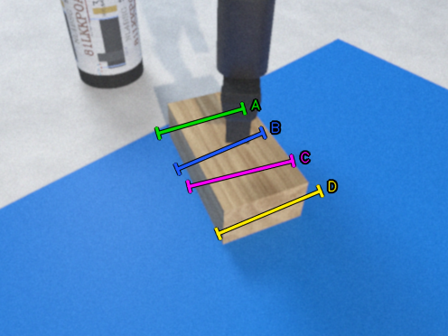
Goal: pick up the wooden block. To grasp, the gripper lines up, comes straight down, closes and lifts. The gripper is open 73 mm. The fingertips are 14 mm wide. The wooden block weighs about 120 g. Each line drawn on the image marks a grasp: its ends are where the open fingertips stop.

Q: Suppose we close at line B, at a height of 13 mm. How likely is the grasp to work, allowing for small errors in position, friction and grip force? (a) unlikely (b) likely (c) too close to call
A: b
